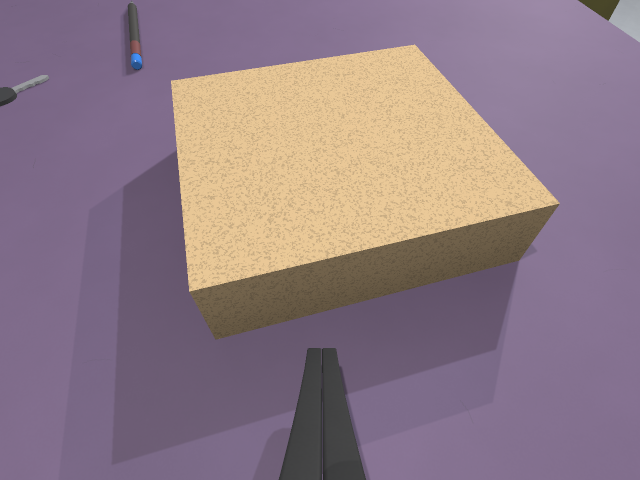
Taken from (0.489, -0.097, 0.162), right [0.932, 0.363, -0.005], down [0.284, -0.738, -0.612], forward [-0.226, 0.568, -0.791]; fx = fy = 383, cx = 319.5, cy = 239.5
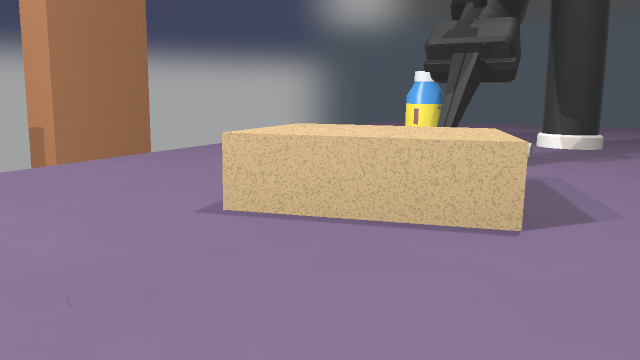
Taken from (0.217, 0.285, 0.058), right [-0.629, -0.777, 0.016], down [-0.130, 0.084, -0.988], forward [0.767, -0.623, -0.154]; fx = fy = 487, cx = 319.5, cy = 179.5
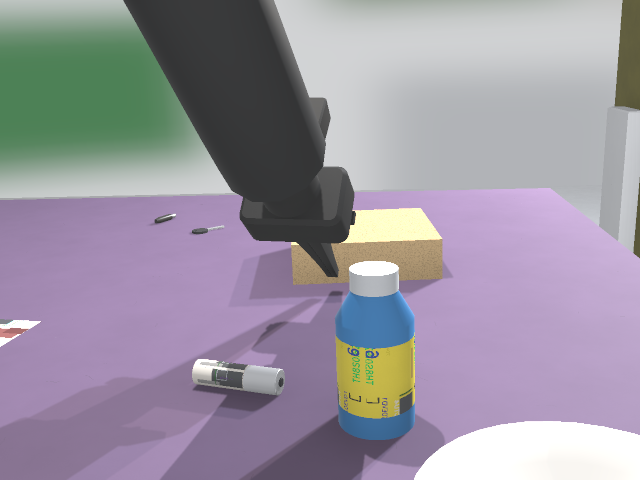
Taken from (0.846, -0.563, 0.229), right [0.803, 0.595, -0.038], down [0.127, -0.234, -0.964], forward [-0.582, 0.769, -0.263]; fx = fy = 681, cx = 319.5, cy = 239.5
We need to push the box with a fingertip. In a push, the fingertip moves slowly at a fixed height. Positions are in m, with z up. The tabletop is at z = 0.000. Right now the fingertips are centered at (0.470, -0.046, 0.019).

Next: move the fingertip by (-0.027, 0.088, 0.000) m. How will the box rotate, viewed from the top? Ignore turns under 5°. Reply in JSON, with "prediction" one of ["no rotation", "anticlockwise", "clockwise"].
{"prediction": "no rotation"}

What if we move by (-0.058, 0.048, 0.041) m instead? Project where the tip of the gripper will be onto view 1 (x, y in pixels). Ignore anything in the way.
(229, 159)

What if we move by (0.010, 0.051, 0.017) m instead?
(388, 239)
